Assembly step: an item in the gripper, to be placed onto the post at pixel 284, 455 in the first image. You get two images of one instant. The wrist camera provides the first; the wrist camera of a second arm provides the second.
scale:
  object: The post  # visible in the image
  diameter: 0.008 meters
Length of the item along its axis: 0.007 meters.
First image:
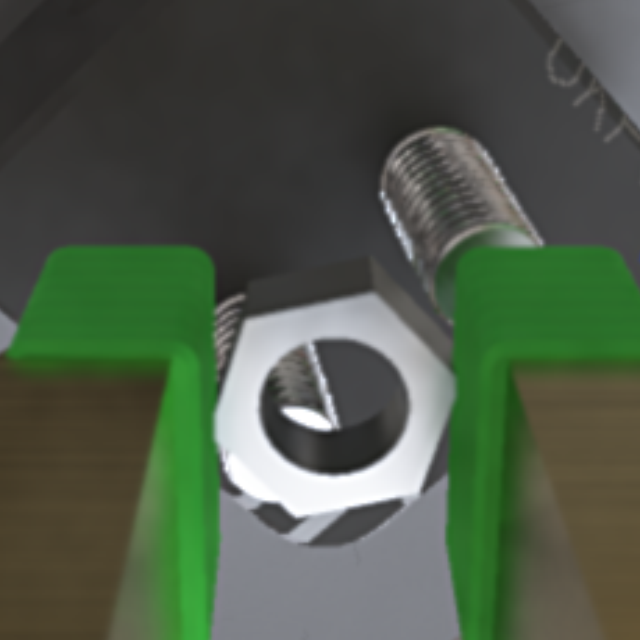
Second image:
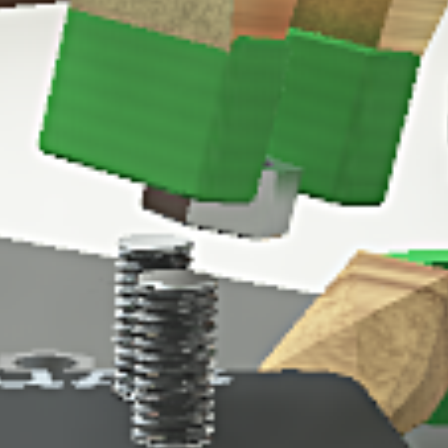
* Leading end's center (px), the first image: (332, 363)

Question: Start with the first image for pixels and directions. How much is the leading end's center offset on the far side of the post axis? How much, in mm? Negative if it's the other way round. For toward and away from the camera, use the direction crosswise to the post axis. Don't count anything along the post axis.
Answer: -7.8
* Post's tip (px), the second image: (155, 240)
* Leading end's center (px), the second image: (213, 222)

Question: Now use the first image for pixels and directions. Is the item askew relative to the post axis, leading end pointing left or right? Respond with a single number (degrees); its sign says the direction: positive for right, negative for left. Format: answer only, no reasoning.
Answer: 7

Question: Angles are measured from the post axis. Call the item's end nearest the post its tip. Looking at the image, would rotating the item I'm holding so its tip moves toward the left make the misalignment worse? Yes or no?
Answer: No
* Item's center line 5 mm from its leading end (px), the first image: (333, 396)
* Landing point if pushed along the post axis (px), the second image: (212, 255)

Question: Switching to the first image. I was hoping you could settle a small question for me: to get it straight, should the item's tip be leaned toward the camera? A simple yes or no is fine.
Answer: Yes

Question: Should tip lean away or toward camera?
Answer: toward

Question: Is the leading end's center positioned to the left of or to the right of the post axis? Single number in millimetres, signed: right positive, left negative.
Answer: 4.5
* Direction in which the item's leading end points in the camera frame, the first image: [0.00, -0.41, 0.91]
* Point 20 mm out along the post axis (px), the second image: (160, 41)
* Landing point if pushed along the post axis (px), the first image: (323, 337)
